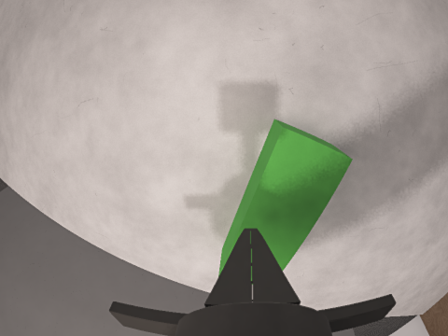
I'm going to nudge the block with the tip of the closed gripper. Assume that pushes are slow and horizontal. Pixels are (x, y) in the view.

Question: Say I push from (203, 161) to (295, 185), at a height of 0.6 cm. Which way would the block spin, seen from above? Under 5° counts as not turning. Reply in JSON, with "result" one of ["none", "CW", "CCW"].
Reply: {"result": "CW"}
